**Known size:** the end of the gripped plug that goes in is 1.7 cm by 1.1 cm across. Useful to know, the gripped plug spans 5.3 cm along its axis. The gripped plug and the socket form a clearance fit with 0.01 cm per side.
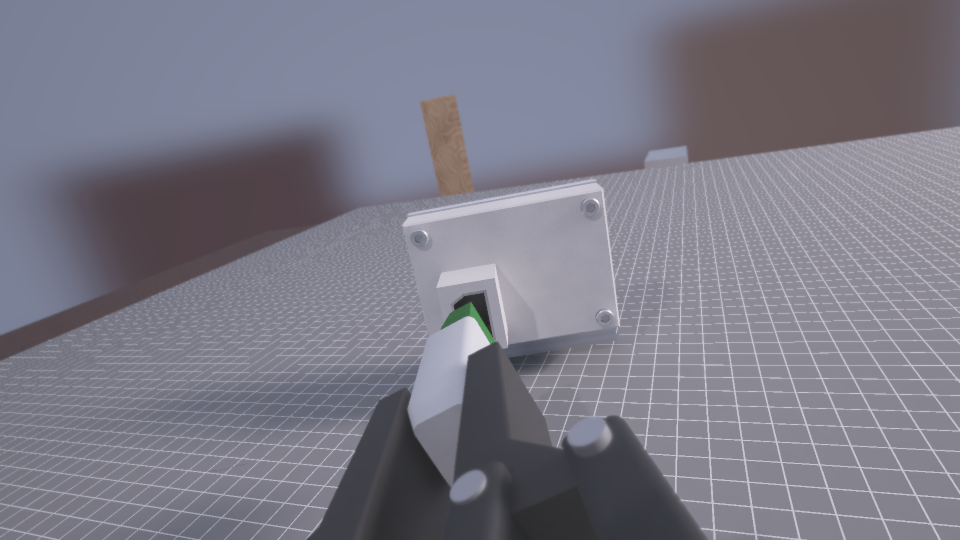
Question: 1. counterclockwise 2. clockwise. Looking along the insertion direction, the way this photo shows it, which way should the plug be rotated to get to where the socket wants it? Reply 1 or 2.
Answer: 2
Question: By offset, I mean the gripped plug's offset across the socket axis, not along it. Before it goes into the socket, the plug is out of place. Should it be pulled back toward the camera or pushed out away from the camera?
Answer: Pushed out
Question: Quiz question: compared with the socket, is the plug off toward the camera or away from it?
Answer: Toward it
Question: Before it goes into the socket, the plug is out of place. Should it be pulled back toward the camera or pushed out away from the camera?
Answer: Pushed out
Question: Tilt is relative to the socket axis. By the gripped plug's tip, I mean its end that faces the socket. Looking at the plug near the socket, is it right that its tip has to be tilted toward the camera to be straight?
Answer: Yes
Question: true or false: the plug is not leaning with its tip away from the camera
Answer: false
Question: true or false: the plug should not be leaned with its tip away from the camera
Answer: true
